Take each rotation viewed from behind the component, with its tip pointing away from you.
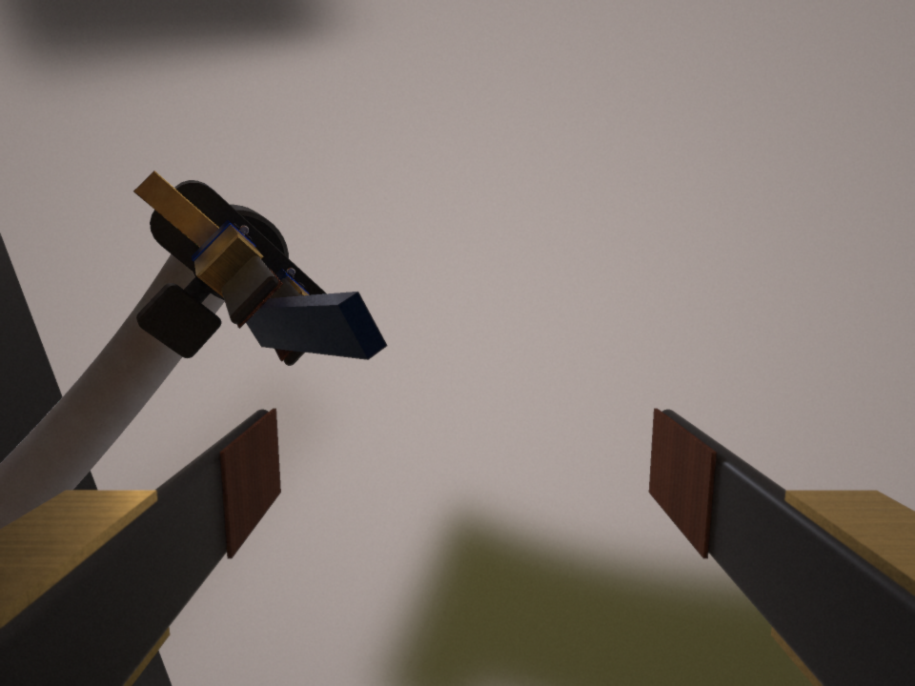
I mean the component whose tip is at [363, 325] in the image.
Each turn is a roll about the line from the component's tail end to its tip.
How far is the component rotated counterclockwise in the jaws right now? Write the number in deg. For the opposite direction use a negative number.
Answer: +19

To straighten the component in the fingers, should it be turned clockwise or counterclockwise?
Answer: clockwise
